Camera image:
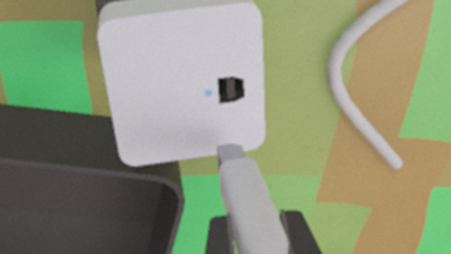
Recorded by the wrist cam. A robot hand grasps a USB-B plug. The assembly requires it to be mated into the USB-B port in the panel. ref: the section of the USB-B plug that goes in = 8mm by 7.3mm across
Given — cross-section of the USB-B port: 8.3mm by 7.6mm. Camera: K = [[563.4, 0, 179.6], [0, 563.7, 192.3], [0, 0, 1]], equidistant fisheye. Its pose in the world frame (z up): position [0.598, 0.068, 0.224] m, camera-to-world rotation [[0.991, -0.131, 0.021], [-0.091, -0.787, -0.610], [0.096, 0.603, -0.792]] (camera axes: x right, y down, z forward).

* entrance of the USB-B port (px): (231, 89)
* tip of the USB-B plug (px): (229, 154)
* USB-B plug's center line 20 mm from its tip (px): (244, 196)
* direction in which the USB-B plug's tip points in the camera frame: [-0.12, -0.60, 0.79]
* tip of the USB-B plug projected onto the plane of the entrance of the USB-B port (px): (225, 141)
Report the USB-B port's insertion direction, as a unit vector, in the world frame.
[0.00, 0.00, -1.00]
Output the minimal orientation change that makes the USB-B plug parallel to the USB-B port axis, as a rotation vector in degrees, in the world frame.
[0, -1, 0]
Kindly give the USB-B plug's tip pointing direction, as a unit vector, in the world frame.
[-0.03, 0.00, -1.00]
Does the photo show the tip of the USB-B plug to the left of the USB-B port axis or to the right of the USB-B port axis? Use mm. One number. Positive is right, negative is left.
-6
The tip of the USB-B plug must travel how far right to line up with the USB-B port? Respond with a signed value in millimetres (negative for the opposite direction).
6
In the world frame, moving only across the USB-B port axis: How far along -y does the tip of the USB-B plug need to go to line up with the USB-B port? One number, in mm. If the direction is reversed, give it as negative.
-17
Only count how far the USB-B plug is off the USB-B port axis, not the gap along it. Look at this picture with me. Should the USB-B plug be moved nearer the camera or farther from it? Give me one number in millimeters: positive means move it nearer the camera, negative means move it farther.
+16 mm
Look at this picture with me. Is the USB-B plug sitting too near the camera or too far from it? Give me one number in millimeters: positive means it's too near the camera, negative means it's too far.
-16 mm
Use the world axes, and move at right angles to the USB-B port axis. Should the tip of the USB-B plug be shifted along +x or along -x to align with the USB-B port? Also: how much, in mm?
+x, 3 mm
